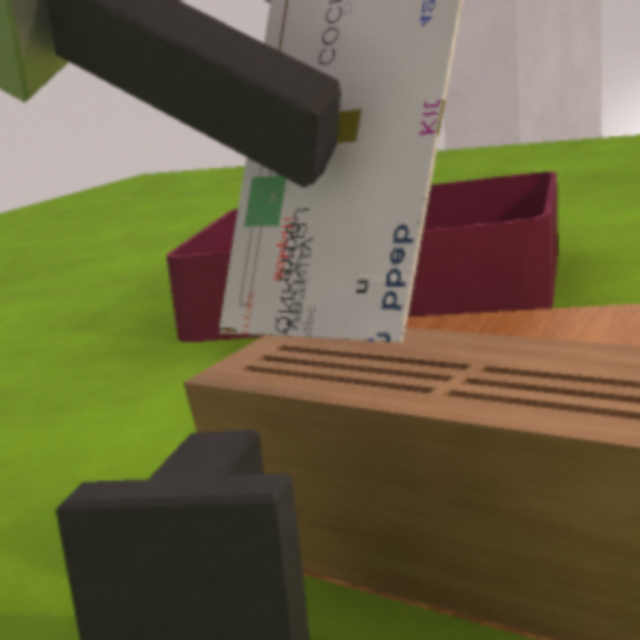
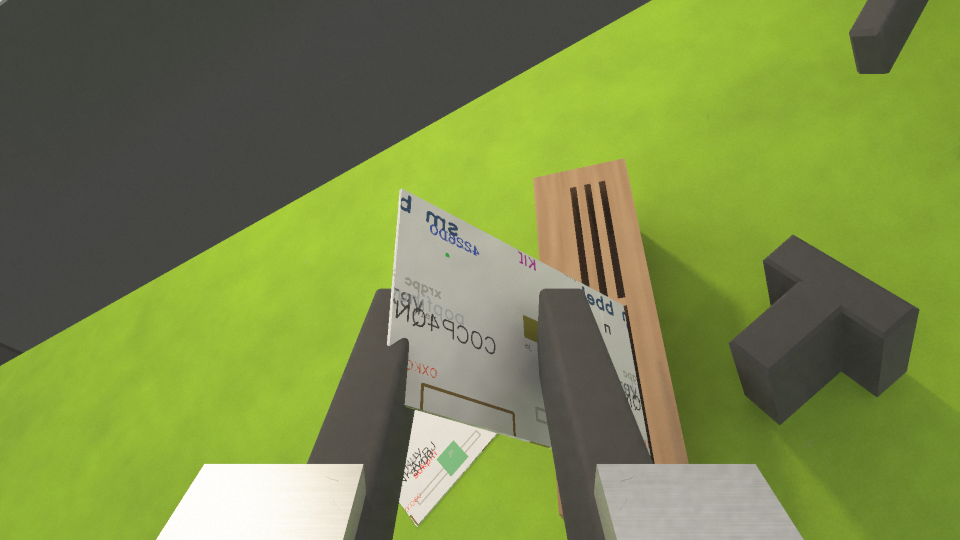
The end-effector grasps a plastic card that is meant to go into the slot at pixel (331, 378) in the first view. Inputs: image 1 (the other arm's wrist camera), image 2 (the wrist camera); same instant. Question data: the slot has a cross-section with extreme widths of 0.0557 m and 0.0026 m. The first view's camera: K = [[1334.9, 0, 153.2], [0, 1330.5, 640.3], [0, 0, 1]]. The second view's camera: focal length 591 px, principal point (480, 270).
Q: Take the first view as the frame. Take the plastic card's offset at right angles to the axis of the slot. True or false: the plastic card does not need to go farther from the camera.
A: True

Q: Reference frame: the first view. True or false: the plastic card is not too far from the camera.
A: False

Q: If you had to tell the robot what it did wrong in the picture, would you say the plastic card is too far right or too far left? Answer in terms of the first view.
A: I'd say it's too far left.

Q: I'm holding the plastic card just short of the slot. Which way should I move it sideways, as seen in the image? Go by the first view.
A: Right.

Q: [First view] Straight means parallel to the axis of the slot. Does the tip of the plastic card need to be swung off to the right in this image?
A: Yes.

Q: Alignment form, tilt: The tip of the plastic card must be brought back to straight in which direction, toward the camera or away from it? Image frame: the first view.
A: The tip must be brought back 24.1° away from the camera.

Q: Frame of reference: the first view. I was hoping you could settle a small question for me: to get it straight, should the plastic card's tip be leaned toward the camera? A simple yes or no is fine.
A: No
